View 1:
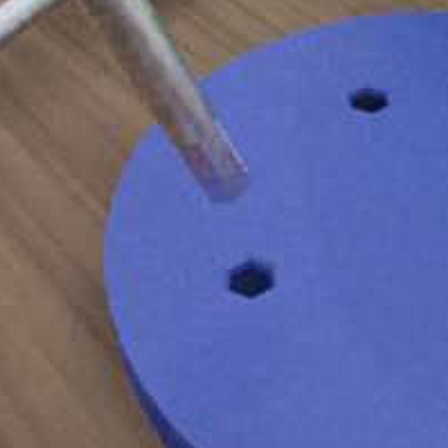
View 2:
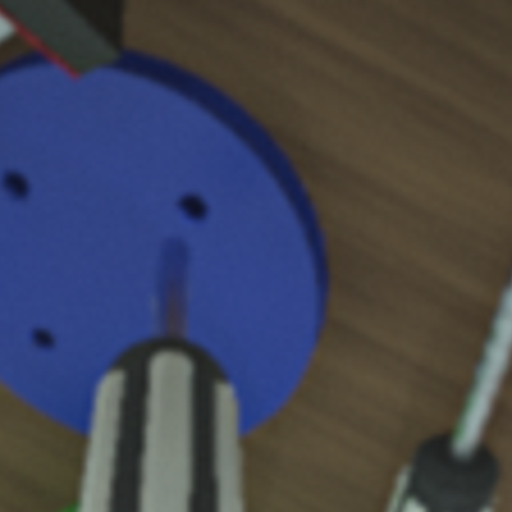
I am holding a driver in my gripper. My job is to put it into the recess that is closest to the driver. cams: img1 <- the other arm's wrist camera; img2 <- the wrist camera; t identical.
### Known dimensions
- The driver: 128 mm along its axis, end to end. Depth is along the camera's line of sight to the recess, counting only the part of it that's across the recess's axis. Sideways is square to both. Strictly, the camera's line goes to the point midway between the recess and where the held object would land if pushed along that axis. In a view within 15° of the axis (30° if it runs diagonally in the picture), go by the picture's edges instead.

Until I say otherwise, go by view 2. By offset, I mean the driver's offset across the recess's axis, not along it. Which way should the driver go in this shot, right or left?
It should go left.

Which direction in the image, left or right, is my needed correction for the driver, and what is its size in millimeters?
Left, 1.0 mm

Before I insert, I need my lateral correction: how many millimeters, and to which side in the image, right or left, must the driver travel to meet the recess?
1.0 mm, left

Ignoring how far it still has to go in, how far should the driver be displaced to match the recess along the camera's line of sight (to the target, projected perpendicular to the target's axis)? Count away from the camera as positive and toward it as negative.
+1.1 mm

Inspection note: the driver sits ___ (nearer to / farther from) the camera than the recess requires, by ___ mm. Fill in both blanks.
Nearer to, 1.1 mm

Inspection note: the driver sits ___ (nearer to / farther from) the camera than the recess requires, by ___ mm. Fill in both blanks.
Nearer to, 1.1 mm

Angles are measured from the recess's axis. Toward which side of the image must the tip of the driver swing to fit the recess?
Right

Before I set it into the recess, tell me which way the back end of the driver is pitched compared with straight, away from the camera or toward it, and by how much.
Toward the camera by 18°

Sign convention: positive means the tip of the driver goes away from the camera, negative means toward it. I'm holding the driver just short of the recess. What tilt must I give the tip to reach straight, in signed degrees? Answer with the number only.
-18

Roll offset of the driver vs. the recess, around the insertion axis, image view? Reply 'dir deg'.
ccw 15

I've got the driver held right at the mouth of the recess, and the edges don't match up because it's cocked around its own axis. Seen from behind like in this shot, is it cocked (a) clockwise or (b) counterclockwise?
b

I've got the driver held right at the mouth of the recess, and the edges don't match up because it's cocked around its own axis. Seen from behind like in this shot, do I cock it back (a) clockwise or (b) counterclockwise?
a
